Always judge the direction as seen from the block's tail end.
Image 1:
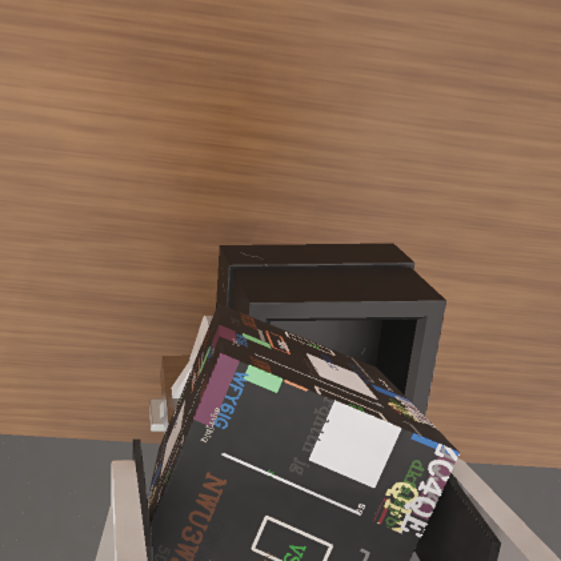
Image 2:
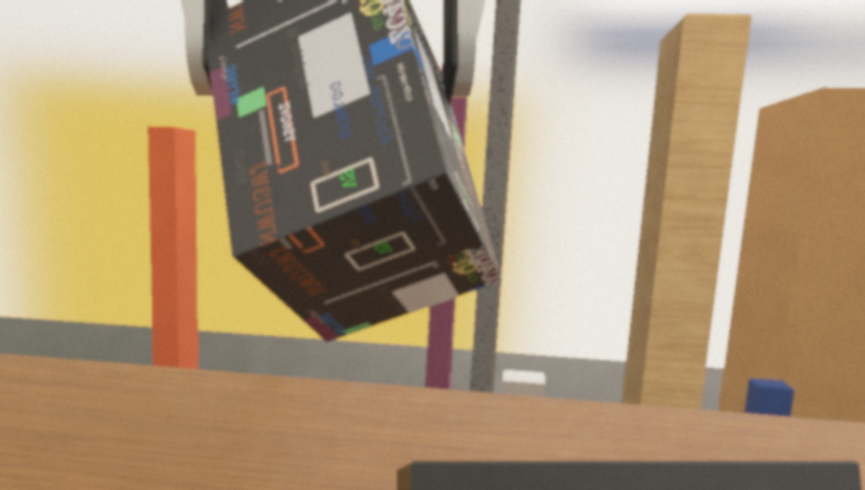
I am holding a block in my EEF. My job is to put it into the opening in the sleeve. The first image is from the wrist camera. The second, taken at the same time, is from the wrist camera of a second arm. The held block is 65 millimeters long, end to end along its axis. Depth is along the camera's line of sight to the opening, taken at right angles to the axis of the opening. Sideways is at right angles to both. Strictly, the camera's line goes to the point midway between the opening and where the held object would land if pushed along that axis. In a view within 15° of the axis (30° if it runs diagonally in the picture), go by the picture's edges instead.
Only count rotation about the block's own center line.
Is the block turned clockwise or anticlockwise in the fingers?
Clockwise
